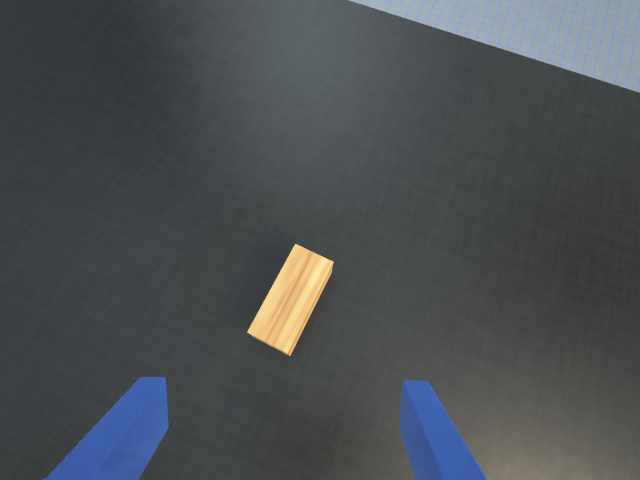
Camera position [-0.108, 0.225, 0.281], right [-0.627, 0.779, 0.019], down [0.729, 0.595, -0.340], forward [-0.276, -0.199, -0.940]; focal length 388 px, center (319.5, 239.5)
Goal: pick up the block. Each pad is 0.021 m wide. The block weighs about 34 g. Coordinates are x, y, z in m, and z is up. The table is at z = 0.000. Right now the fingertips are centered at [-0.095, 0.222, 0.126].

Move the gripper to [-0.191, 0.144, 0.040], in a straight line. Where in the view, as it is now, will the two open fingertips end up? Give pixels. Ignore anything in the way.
[234, 200] and [360, 203]

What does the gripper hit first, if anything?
Nothing
